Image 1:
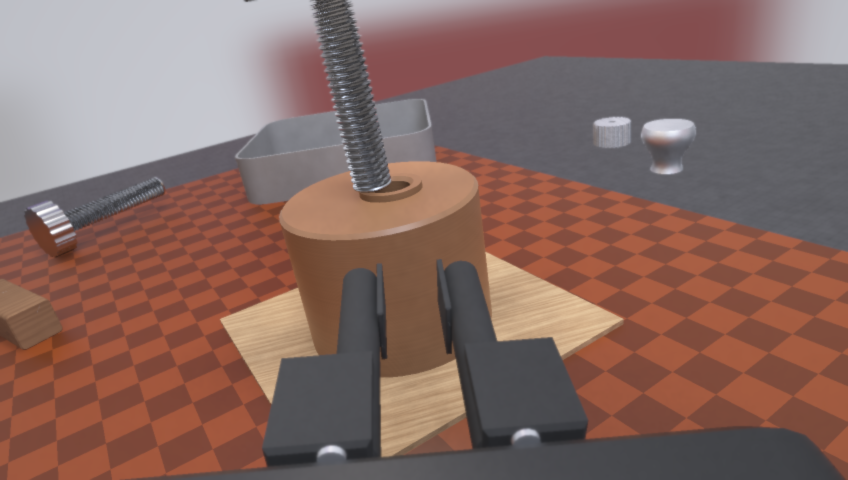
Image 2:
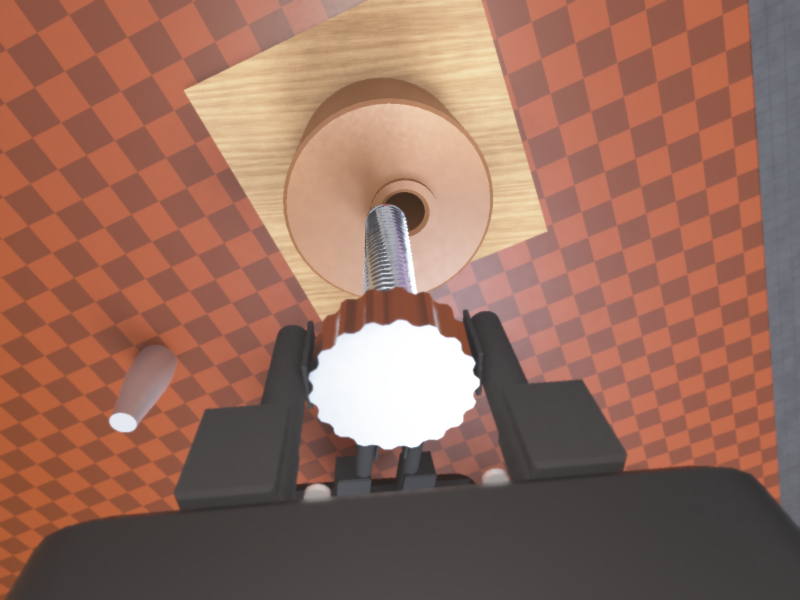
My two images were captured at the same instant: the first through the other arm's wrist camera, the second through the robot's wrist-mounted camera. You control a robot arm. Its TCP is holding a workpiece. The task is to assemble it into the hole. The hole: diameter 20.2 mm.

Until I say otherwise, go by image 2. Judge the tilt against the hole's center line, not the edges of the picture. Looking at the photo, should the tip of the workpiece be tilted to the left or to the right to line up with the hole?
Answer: To the left.
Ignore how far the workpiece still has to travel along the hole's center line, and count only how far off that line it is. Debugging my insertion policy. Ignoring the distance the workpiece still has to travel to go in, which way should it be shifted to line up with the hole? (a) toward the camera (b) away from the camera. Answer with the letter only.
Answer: a
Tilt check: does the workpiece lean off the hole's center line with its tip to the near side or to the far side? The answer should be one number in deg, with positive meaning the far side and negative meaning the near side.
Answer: -2
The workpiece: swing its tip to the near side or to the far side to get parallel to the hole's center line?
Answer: far side
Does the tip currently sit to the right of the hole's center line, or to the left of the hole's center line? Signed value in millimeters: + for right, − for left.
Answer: -9.2
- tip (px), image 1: [372, 185]
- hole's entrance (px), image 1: [389, 184]
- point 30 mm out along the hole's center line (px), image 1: [379, 125]
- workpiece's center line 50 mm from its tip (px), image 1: [349, 84]
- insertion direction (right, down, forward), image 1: [0.15, 0.89, 0.43]
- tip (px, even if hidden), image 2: [386, 222]
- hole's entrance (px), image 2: [404, 213]
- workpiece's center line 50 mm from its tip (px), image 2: [388, 274]
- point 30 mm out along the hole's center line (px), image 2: [409, 238]
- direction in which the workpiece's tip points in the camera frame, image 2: [-0.04, -0.54, 0.84]
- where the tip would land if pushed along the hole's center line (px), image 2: [386, 220]
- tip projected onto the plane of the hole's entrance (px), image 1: [373, 189]
